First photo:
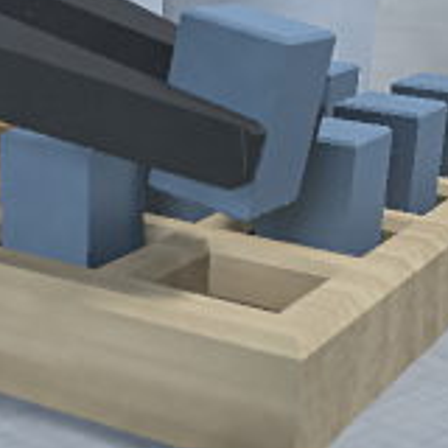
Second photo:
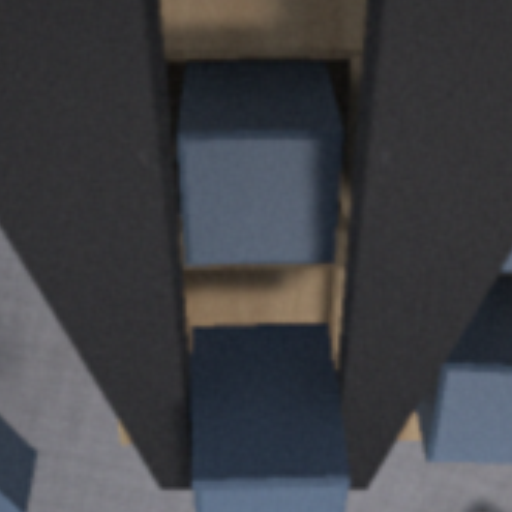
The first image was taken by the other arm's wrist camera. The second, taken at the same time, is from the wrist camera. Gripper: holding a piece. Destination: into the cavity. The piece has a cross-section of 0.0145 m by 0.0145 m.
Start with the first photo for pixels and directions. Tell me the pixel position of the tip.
(223, 195)
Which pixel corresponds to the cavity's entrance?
(239, 271)
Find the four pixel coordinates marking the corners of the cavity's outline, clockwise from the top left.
(140, 275), (210, 240), (332, 267), (272, 306)
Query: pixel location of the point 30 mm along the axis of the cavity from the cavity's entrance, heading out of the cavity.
(254, 38)
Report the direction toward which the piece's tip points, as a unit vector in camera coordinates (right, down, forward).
[-0.20, 0.89, 0.42]
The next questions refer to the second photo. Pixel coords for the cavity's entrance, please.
(257, 340)
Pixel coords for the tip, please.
(259, 366)
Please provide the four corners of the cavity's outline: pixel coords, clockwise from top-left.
(174, 277), (340, 275), (332, 400), (183, 402)
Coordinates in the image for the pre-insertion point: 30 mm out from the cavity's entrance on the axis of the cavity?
(263, 509)
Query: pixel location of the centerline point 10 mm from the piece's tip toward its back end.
(264, 432)
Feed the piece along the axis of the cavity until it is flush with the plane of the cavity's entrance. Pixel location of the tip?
(257, 320)
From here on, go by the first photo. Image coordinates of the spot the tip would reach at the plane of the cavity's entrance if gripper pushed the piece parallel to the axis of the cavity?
(218, 266)
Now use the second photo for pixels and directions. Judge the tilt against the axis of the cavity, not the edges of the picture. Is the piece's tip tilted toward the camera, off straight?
Yes.
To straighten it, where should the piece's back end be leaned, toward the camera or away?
It should be leaned toward the camera.
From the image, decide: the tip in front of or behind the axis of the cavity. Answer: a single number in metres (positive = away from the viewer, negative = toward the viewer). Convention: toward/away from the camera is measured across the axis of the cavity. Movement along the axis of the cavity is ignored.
-0.0030
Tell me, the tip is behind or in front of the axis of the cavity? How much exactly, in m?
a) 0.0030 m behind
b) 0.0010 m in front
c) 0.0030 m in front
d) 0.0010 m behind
c
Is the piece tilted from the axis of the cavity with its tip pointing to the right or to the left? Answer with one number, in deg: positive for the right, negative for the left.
-1.3
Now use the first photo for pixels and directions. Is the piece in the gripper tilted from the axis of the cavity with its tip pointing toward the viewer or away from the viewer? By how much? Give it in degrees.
2.6 degrees away
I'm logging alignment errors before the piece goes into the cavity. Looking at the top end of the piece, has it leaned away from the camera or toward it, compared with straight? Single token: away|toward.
toward
